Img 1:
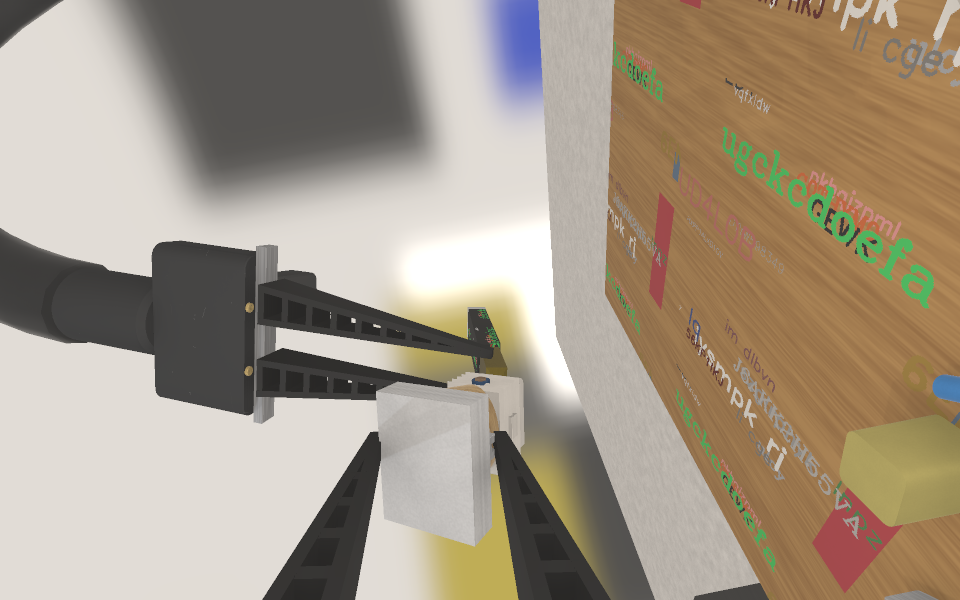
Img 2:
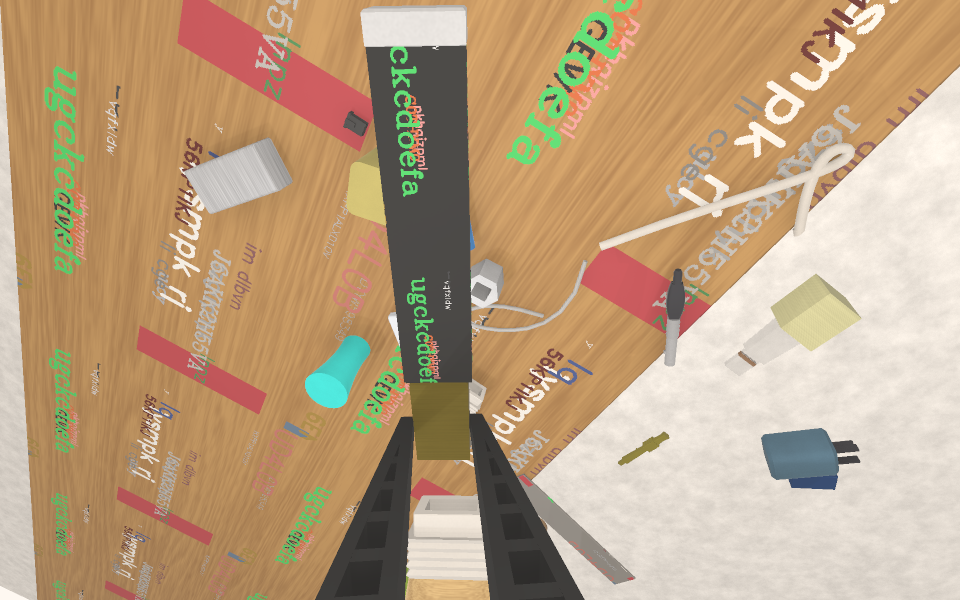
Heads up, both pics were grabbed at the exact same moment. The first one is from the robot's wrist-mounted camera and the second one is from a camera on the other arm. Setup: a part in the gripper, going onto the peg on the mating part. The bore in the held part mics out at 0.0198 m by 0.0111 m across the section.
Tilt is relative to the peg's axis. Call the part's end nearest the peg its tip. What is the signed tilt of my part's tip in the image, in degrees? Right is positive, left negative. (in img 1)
30°
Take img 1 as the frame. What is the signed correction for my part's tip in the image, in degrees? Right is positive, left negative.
-30°
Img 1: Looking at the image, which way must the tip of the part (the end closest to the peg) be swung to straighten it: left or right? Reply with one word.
left
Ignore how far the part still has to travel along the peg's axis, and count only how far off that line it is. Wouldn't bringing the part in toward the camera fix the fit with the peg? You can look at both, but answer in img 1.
No
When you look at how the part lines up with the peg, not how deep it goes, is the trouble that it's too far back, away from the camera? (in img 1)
No
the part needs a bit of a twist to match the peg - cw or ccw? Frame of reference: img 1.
cw
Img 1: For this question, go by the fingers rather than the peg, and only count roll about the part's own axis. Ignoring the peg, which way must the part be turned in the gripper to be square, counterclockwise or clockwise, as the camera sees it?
It must be turned clockwise in the gripper.
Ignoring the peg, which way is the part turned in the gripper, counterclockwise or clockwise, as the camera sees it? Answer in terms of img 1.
It's turned counterclockwise in the gripper.
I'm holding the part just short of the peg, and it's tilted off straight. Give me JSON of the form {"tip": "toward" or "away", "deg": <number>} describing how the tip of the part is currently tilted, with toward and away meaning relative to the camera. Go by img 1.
{"tip": "away", "deg": 12}
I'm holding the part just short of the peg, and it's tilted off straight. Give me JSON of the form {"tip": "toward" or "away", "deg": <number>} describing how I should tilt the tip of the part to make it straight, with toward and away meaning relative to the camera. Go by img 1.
{"tip": "toward", "deg": 12}
